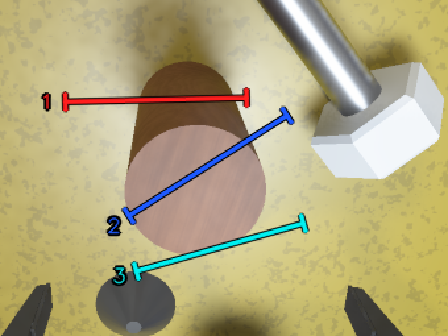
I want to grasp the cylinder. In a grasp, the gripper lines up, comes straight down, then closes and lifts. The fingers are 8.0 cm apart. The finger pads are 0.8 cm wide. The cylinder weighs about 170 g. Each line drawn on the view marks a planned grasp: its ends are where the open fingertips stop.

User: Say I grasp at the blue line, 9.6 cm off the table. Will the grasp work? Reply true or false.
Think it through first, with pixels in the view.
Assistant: Open fingertips: (129, 215) and (287, 115)
Way in: clear.
The fingers overlap it by 2.2 cm from their tips.
Width at the pads: 5.5 cm
Once gripped, the pads press on it head-on.
Weight: about 170 g
Center of mass: (190, 143), 0.1 cm horizontally from the middle of where it's gripped
The pads can hold that.
Answer: true
